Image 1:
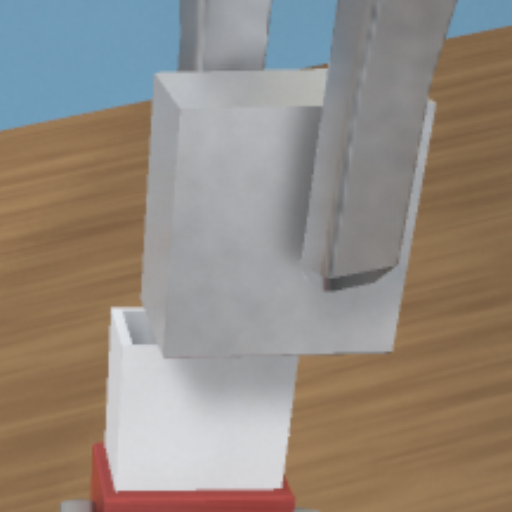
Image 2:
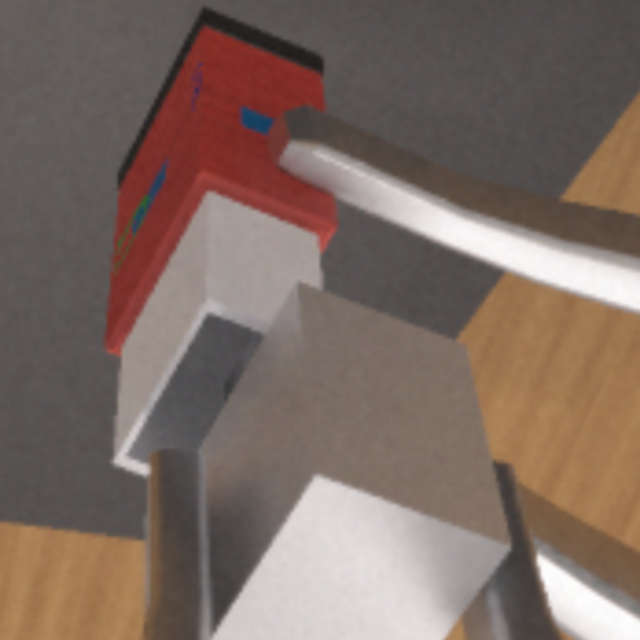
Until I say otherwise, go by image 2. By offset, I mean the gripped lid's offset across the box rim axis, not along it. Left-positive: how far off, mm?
-8.0 mm
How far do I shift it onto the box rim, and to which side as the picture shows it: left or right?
8.0 mm to the left
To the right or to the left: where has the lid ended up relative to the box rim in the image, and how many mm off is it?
To the right, 8.0 mm
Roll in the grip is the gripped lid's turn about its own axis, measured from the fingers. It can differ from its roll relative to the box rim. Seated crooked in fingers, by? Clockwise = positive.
+22°
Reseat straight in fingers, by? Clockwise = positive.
-22°
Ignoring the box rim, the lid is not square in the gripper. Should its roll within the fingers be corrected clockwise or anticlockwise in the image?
Anticlockwise
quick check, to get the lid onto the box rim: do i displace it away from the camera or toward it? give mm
away from the camera, 0.8 mm
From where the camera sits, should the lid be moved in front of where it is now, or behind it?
behind
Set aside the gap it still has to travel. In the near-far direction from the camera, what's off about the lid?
It's too near the camera.
